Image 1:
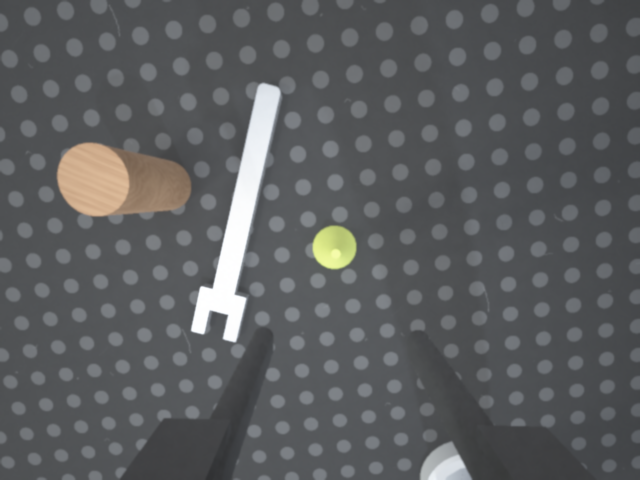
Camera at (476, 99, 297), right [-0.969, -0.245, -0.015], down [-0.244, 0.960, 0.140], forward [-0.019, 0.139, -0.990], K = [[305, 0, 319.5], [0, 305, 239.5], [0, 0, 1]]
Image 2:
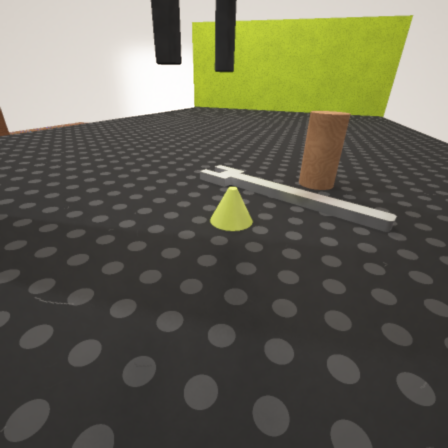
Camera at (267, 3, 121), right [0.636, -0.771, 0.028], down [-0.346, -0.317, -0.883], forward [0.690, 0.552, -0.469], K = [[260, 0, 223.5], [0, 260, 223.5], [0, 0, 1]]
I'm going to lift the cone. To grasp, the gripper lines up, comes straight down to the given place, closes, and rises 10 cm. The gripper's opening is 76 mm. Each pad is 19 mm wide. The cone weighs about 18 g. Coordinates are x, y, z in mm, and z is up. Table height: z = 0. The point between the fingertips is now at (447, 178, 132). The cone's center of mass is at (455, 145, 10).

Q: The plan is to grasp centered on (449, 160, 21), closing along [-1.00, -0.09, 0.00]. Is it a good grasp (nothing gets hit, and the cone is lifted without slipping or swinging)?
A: No
